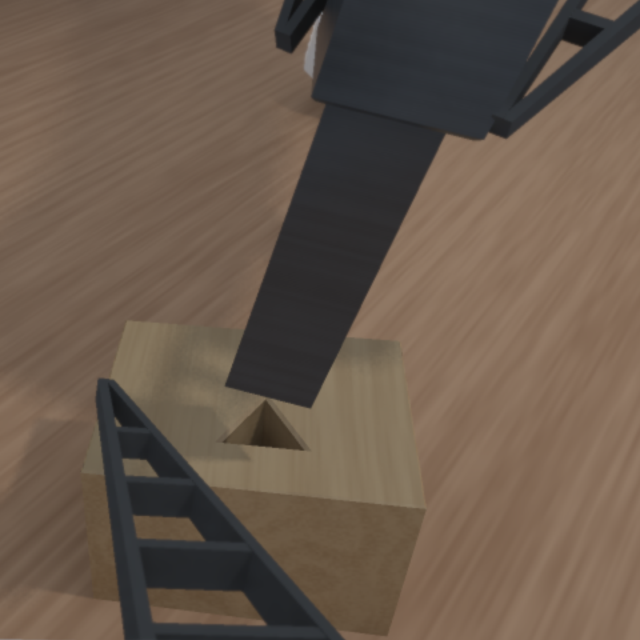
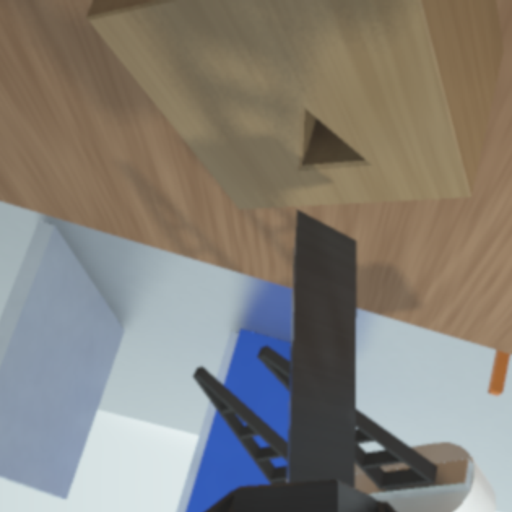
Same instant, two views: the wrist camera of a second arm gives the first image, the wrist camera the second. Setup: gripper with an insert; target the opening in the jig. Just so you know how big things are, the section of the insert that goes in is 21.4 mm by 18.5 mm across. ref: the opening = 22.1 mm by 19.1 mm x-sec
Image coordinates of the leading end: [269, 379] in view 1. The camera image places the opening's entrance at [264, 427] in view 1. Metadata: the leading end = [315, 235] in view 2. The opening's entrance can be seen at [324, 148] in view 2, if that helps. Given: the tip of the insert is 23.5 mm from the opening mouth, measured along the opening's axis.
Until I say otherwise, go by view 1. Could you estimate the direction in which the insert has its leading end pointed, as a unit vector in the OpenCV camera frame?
[-0.16, 0.69, 0.71]

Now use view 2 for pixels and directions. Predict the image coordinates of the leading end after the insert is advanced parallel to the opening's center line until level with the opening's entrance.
[334, 168]

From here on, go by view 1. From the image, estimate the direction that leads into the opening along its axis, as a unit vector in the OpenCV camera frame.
[0.03, 0.78, 0.63]

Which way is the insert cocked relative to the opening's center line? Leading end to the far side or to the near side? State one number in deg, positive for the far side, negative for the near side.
5

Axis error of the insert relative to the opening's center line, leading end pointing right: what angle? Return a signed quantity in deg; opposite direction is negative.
-12

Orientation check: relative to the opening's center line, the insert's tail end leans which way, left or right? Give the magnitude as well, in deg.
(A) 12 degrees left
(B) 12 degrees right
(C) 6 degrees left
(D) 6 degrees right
B

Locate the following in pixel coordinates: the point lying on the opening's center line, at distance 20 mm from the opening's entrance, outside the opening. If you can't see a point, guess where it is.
[269, 371]

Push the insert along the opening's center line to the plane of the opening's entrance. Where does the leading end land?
[262, 447]

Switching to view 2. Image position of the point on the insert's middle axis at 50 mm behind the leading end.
[312, 395]

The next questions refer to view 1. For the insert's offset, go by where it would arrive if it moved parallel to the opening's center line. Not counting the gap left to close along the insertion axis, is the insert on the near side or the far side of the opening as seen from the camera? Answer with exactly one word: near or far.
near

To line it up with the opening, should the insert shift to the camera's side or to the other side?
the other side

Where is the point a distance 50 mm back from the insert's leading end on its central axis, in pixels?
[338, 213]

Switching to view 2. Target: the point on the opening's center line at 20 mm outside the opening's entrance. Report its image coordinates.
[307, 207]
